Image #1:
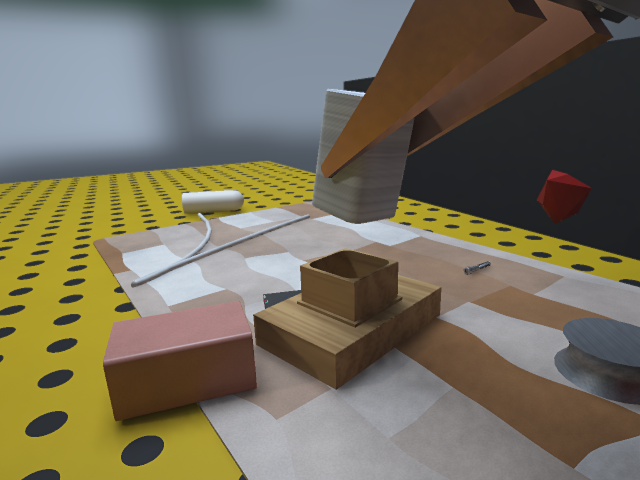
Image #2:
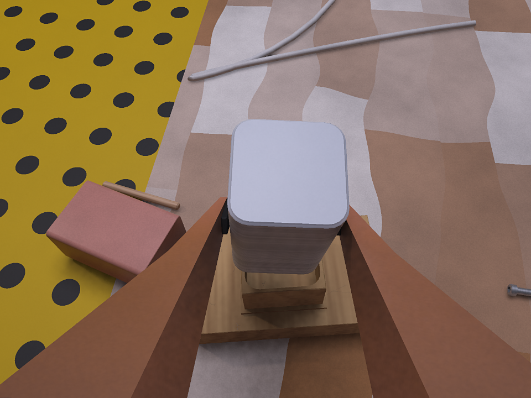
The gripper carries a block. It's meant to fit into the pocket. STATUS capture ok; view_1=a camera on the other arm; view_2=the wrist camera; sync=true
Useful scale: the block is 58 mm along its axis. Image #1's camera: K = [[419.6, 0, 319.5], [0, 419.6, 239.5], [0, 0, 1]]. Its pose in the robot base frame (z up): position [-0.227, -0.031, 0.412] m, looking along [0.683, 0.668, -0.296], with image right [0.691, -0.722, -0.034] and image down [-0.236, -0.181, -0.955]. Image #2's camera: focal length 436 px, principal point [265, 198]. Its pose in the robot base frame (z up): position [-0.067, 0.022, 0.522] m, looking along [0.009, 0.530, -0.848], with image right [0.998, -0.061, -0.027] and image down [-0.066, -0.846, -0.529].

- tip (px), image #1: [353, 210]
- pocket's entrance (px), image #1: [349, 263]
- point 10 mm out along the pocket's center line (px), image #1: [349, 246]
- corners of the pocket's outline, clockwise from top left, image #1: [304, 264], [345, 249], [394, 261], [353, 280]
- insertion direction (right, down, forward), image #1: [0.03, 0.95, 0.30]
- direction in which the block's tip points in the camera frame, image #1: [-0.13, 0.93, 0.36]
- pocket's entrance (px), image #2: [280, 252]
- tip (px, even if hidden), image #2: [276, 232]
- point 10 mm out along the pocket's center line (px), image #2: [280, 243]
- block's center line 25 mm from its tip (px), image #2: [280, 210]
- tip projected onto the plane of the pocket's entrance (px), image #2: [276, 262]
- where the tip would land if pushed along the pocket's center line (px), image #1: [353, 266]

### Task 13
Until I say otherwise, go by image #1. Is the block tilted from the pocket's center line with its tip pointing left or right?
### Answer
left

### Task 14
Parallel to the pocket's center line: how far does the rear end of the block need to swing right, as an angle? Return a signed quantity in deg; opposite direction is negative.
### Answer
-9

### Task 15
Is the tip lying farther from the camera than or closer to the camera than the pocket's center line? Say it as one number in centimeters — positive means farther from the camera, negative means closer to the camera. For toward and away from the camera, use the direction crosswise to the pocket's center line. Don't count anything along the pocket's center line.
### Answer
-0.52

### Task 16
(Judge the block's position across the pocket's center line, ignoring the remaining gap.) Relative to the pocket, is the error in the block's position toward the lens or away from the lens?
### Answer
Toward the lens

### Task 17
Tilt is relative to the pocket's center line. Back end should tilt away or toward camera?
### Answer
away

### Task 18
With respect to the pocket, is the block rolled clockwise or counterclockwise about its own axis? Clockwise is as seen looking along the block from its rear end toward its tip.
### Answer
clockwise

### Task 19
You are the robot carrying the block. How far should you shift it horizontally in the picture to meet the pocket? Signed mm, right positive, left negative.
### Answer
-2.4 mm
